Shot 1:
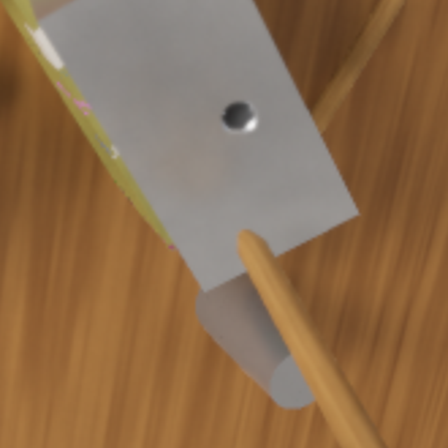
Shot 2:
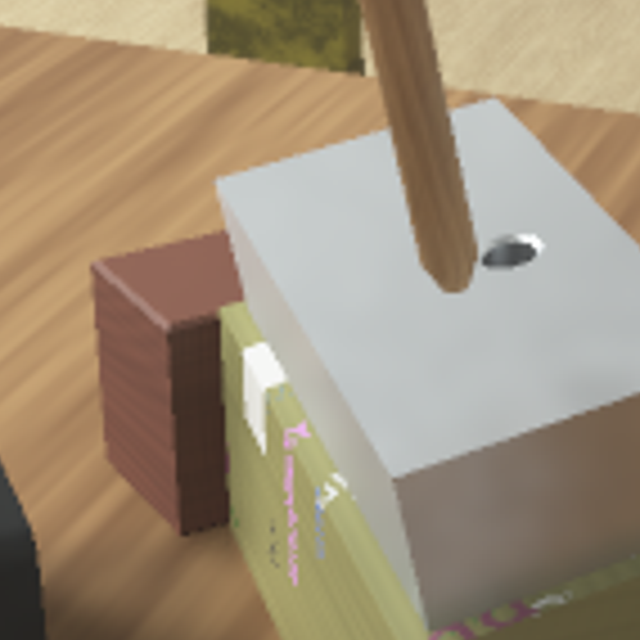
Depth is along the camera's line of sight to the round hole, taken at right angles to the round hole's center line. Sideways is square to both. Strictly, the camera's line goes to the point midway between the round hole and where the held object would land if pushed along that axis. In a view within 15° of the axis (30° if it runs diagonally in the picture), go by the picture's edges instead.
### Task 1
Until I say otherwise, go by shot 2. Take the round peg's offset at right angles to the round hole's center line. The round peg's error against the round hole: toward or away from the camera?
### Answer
Toward

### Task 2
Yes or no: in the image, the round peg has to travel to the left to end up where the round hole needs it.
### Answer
No

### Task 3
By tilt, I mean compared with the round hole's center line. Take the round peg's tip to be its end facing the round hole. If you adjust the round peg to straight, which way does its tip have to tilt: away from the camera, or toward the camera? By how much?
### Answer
Toward the camera, 8 degrees
